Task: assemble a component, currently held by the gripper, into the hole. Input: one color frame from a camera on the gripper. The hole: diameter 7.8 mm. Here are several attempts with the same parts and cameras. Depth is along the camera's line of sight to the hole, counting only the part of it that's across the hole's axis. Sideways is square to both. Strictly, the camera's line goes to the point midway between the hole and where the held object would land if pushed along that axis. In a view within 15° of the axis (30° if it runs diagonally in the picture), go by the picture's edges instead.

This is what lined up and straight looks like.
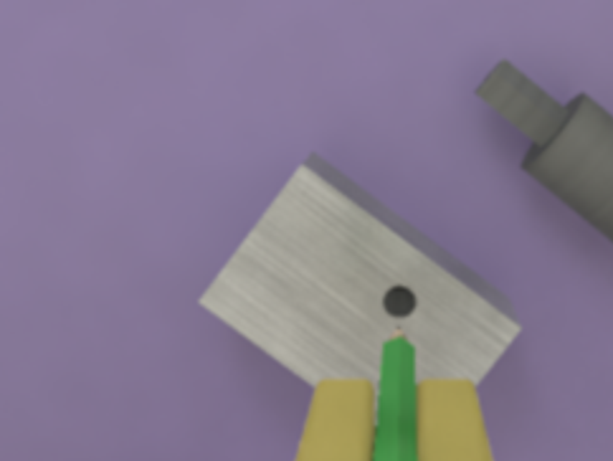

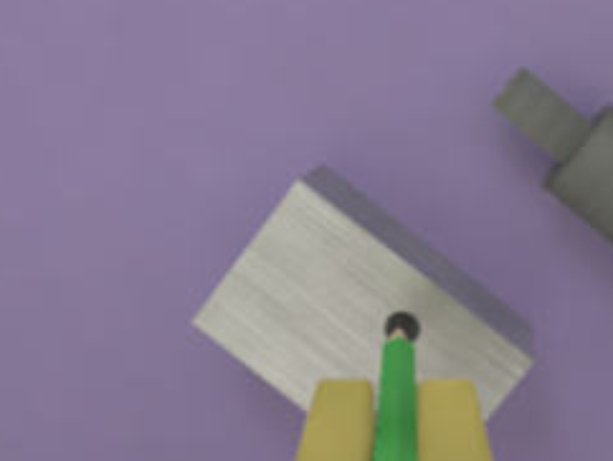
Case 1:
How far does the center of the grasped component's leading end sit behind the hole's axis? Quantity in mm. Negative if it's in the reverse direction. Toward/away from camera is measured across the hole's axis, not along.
-1.4
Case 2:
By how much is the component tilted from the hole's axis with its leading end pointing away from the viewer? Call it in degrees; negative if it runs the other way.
+2.7
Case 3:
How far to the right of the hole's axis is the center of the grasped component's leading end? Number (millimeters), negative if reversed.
-0.6
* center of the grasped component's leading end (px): (398, 328)
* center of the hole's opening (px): (402, 328)
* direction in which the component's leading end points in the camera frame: [0.00, -0.11, 0.99]

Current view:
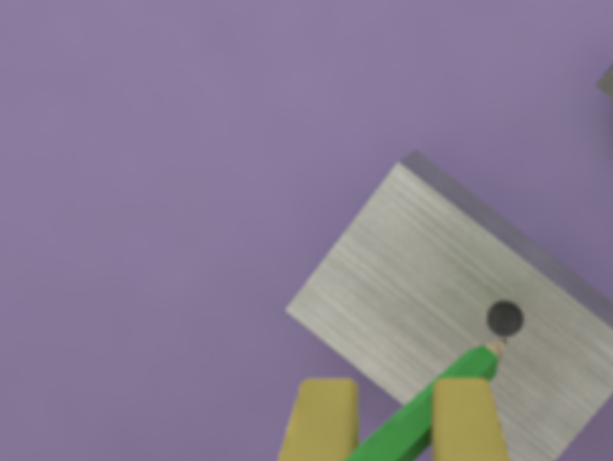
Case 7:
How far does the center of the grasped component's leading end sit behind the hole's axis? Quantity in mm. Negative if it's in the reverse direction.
+4.4
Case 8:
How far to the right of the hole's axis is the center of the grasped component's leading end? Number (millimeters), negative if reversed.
+0.8
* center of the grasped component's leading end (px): (505, 340)
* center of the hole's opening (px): (505, 318)
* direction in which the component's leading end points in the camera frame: [0.36, -0.08, 0.93]

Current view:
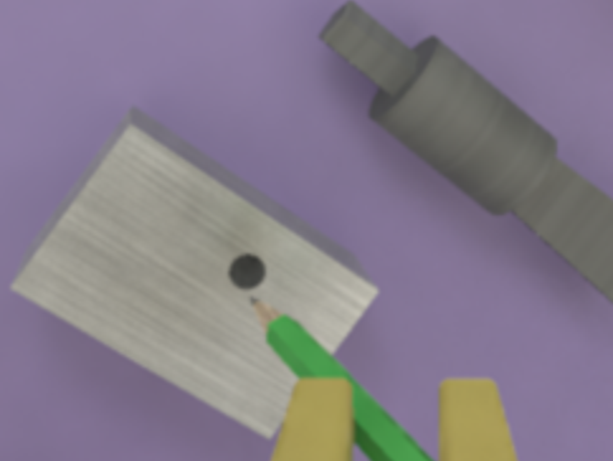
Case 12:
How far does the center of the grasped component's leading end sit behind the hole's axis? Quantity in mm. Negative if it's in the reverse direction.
+2.7
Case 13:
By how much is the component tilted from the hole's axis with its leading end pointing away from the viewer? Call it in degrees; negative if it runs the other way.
-8.5
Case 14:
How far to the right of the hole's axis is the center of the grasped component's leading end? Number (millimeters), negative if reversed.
-0.8
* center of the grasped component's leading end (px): (251, 298)
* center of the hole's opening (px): (247, 271)
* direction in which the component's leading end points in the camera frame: [-0.48, -0.25, 0.84]

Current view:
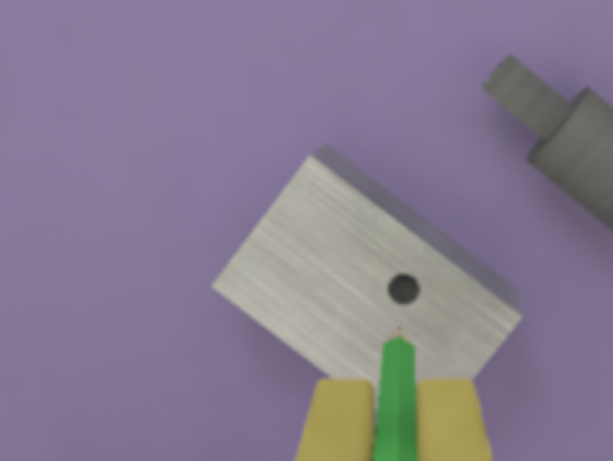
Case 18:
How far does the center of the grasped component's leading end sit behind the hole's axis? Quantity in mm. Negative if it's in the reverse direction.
+0.7
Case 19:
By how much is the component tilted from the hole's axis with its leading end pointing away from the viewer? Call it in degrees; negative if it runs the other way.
+1.0
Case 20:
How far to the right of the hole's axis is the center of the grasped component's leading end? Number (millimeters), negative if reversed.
+1.1
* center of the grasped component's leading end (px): (398, 328)
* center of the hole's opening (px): (403, 289)
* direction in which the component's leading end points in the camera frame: [0.00, -0.11, 0.99]
